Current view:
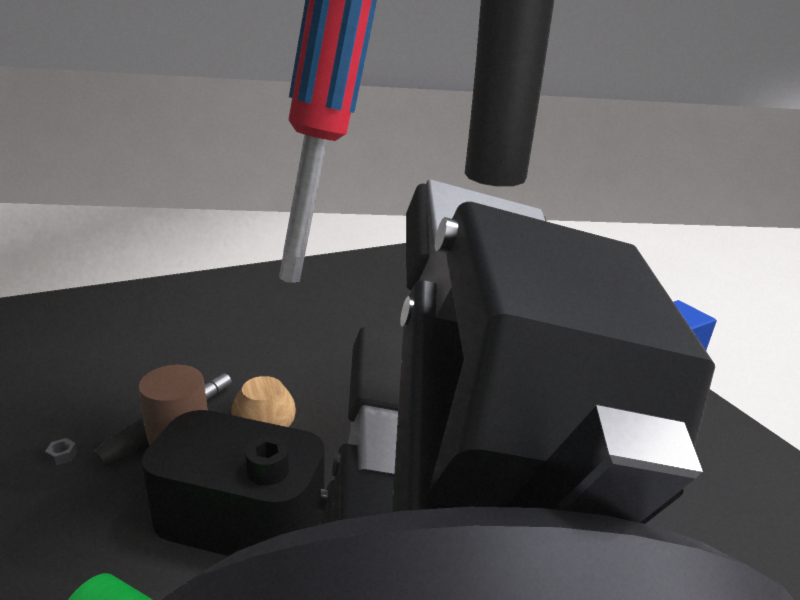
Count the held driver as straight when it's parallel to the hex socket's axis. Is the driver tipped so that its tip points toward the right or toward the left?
Its tip points toward the left.
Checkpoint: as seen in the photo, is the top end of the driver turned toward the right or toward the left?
right
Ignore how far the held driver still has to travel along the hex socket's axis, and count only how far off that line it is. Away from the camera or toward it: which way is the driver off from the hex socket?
away
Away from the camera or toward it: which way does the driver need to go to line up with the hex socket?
toward
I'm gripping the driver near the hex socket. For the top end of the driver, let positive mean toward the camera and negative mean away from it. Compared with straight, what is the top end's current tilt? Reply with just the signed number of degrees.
-9
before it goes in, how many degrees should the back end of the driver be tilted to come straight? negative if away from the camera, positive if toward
+9°
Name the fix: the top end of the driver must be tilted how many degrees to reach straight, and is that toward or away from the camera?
9 degrees toward the camera
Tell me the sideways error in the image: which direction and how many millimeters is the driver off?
Right, 9.3 mm
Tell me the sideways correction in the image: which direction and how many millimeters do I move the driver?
Left, 9.3 mm
